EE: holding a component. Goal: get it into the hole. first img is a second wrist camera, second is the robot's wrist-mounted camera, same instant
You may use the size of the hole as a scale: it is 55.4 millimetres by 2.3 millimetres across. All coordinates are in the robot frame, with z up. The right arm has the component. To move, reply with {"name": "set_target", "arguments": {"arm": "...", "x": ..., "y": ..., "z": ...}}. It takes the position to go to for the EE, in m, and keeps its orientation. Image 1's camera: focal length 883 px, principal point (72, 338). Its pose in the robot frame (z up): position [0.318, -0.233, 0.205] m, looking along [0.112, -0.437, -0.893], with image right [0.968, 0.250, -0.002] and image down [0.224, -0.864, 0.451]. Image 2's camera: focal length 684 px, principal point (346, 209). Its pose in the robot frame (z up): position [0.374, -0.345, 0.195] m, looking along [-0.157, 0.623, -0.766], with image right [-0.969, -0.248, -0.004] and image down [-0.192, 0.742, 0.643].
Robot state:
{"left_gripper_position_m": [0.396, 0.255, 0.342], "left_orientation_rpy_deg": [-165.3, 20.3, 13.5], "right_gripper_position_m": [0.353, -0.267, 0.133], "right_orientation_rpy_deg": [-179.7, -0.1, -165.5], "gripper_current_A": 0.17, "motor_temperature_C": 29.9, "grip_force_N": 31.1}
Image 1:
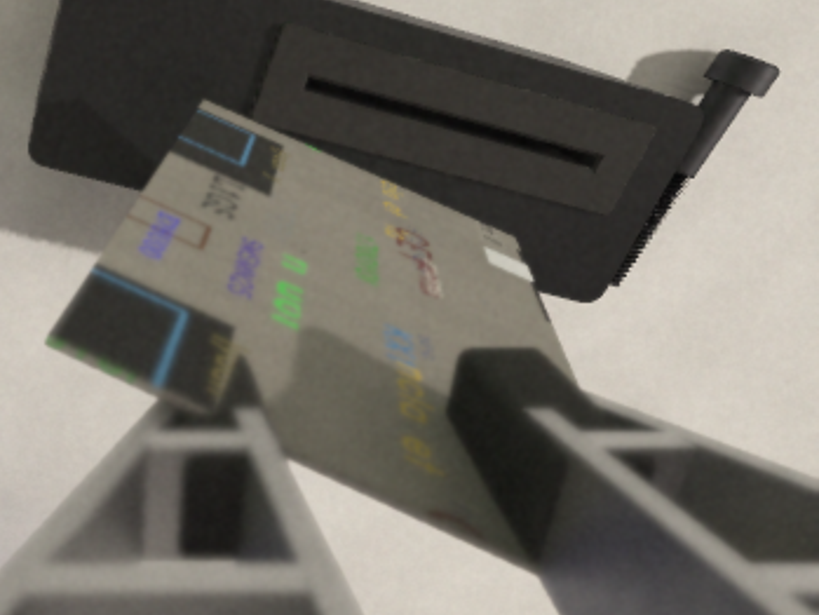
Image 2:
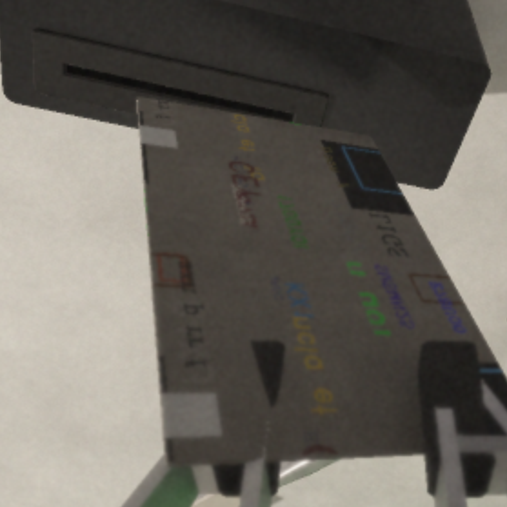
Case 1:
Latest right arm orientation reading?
[-179.7, -0.1, -165.5]

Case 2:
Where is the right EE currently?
[0.353, -0.267, 0.133]

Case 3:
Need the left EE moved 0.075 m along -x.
{"name": "set_target", "arguments": {"arm": "left", "x": 0.321, "y": 0.255, "z": 0.342}}
